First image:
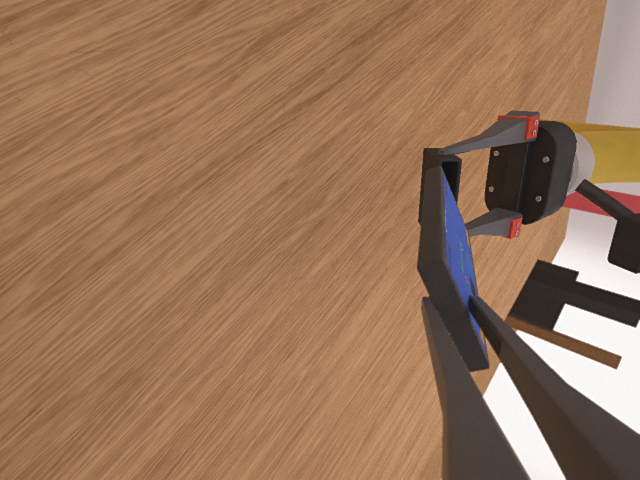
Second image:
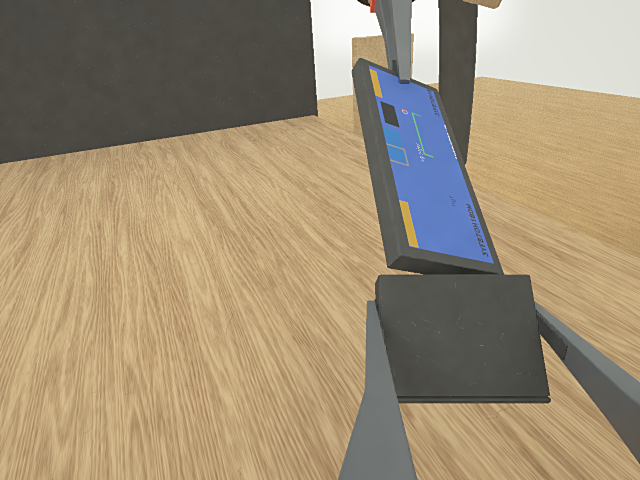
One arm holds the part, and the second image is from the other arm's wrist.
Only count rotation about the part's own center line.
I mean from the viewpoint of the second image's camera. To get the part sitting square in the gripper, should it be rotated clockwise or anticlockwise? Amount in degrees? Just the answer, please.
anticlockwise, 27 degrees
